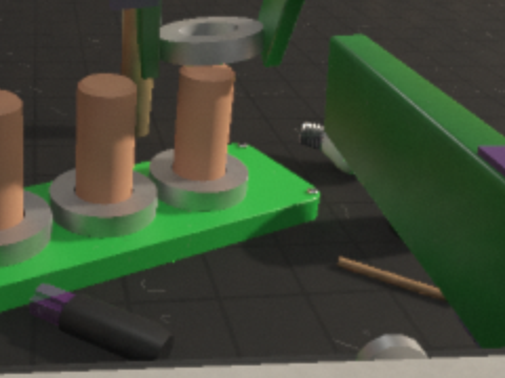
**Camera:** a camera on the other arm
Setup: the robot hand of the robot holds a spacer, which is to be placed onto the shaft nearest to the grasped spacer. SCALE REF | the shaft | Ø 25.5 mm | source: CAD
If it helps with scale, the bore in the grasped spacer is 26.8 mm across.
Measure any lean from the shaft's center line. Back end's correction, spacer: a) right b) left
a

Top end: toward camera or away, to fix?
toward

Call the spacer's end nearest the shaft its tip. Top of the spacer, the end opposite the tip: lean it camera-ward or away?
Camera-ward

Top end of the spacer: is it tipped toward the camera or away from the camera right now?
away
